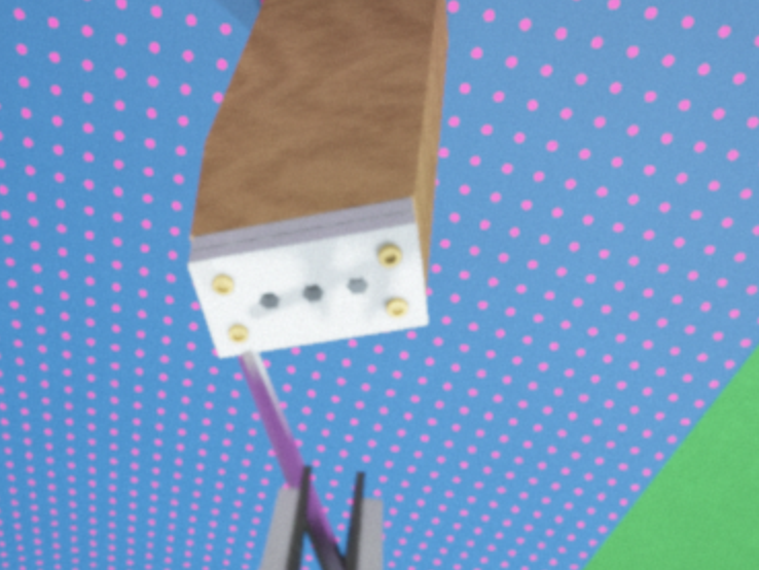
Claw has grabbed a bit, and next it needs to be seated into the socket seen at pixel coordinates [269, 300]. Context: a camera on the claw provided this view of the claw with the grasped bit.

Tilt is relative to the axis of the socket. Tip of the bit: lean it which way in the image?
Right

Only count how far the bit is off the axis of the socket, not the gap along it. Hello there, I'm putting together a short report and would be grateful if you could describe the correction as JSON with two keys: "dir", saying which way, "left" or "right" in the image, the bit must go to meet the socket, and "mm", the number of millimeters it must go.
{"dir": "right", "mm": 3.6}

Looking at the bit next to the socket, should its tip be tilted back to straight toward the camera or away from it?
Its tip should be tilted back toward the camera.

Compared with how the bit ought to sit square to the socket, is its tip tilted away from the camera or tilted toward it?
Away from the camera

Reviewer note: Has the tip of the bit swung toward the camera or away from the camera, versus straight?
The tip has swung 4.2° away from the camera.

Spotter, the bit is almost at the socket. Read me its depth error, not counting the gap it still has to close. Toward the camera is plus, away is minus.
-4.6 mm
